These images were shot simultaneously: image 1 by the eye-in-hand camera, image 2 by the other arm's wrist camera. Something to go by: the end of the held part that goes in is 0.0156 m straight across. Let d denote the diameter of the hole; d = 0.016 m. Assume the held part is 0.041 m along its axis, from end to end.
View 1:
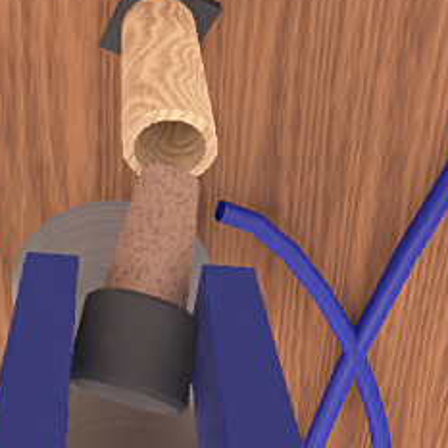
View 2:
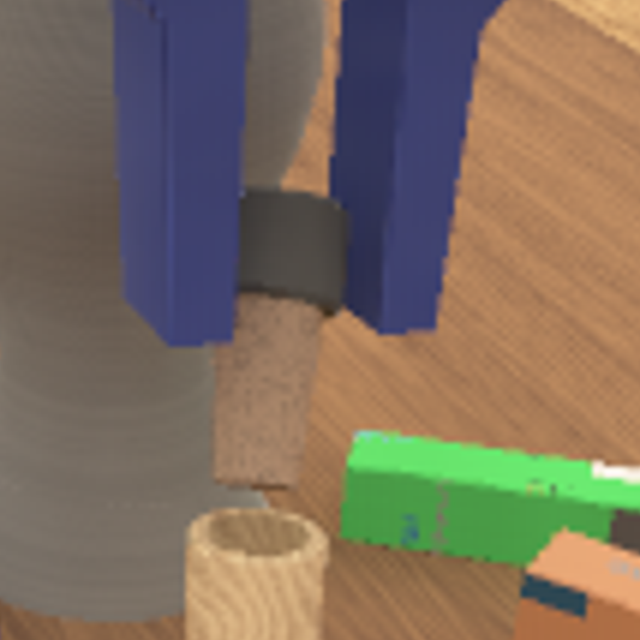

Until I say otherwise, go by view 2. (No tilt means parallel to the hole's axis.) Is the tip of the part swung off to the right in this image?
No.

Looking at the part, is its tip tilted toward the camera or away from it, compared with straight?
toward

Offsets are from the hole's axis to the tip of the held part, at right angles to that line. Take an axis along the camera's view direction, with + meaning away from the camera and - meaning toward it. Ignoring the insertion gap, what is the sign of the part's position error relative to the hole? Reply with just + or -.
+
